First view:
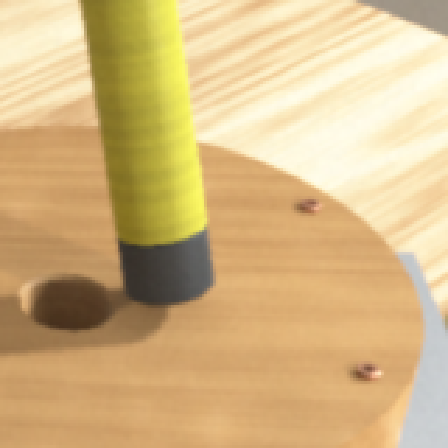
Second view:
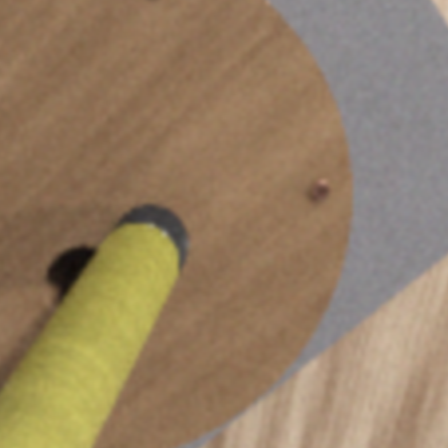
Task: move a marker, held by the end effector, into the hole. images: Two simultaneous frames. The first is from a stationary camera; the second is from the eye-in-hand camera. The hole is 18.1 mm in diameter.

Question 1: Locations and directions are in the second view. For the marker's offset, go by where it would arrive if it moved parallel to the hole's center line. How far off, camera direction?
9 mm too close to the camera.
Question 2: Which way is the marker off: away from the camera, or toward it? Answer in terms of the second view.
toward
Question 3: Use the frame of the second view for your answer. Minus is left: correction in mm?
-18 mm
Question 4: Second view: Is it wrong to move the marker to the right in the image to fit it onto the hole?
Yes
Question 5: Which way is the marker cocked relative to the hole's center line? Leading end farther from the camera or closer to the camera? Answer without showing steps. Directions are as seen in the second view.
Farther
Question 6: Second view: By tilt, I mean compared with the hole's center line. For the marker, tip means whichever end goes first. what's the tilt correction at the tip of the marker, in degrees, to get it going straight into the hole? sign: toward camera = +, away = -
+5°
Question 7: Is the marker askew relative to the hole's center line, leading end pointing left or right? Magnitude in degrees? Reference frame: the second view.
Right, 17°
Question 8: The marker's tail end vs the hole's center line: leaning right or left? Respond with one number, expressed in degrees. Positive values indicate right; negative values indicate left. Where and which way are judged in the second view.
-17
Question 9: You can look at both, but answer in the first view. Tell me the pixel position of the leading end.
(170, 289)
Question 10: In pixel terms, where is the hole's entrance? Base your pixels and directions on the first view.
(67, 301)
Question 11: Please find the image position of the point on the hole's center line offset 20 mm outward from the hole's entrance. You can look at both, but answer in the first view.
(75, 219)
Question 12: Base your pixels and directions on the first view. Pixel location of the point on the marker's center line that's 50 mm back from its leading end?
(134, 49)
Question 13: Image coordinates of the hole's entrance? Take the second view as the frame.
(83, 285)
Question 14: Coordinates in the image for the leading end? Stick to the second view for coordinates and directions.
(152, 241)
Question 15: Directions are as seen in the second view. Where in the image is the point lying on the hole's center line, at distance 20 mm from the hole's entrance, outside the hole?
(88, 321)
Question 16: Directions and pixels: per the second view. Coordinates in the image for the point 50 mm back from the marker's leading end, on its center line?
(98, 331)
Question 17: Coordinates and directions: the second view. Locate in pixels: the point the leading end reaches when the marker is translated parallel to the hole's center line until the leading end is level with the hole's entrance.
(150, 233)
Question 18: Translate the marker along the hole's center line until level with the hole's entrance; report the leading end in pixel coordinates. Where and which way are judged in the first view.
(167, 308)
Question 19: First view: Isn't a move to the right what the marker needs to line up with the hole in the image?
No
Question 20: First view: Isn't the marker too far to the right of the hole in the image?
Yes
